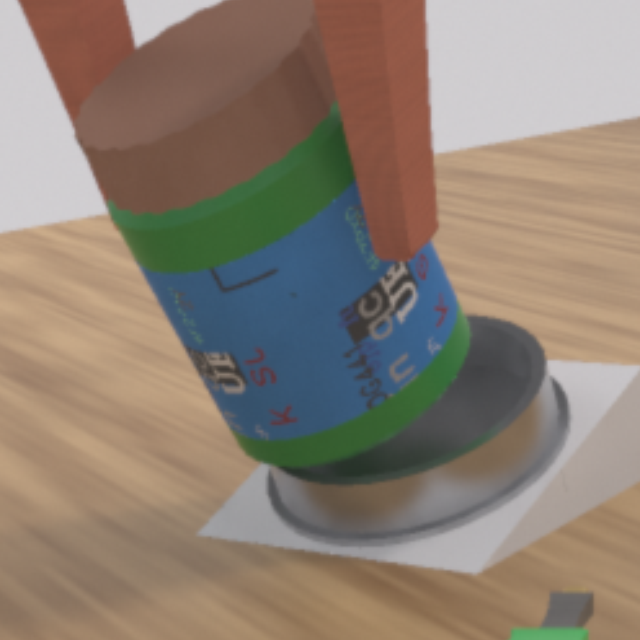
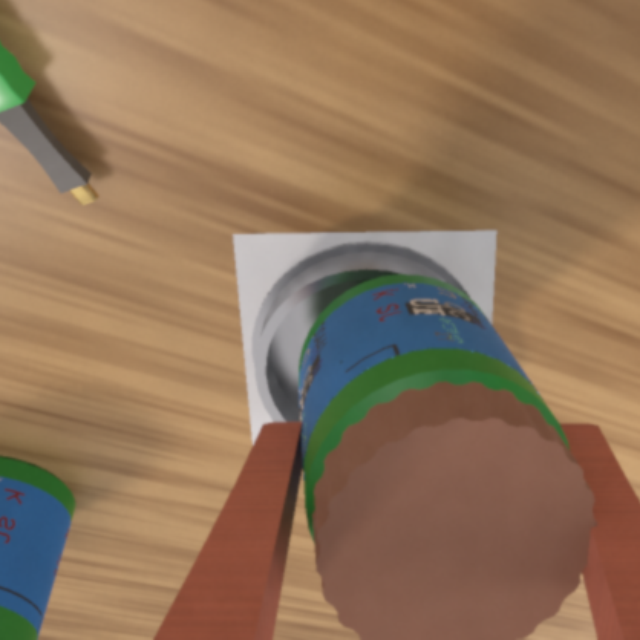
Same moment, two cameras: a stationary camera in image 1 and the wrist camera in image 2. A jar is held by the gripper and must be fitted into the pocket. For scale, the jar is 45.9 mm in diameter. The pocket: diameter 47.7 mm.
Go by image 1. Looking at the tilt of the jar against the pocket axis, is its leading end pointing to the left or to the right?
Right
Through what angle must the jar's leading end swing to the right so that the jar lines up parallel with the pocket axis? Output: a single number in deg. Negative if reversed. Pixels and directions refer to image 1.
-8
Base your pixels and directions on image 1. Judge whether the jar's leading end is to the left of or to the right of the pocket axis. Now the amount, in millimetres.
Left, 7 mm
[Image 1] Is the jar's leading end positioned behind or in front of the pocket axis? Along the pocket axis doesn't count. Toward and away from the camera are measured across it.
Behind
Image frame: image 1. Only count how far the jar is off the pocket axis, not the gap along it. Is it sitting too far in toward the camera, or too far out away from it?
Too far out away from it
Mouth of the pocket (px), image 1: (401, 397)
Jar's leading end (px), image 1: (354, 389)
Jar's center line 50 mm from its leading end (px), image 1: (234, 151)
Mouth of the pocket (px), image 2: (368, 372)
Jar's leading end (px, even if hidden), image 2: (399, 366)
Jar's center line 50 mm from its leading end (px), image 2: (440, 488)
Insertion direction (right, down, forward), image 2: [-0.07, -0.40, 0.91]
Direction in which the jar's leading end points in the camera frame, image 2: [-0.17, -0.30, 0.94]
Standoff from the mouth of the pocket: 3 mm
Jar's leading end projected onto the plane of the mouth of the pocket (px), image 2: (398, 359)
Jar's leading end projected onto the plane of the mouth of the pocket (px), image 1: (359, 404)
